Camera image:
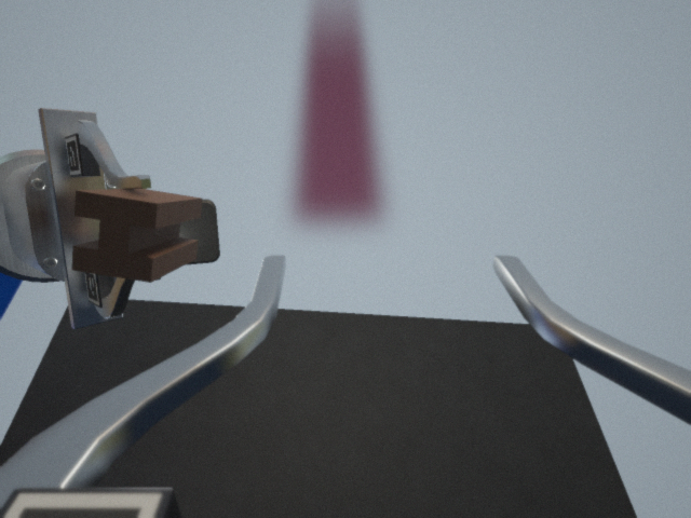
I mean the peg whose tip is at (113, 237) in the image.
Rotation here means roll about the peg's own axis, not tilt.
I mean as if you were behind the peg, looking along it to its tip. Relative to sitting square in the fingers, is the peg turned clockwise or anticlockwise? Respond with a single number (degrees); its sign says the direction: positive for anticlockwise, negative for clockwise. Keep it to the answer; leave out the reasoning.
11

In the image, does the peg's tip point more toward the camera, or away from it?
toward
